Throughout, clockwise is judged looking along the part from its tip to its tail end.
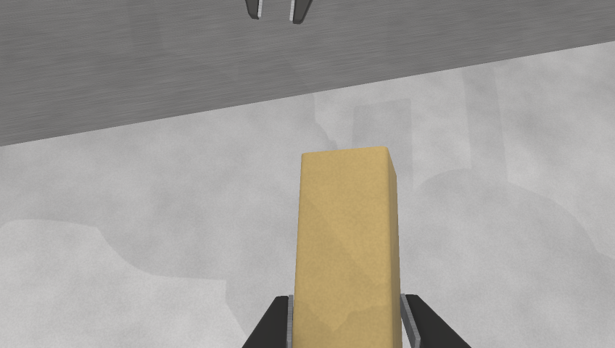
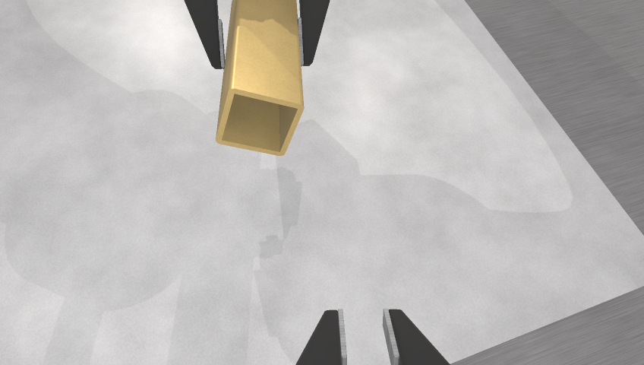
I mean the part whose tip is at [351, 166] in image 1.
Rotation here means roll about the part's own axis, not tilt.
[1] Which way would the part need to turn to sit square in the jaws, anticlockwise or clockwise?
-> Anticlockwise

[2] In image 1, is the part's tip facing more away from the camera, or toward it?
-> Away
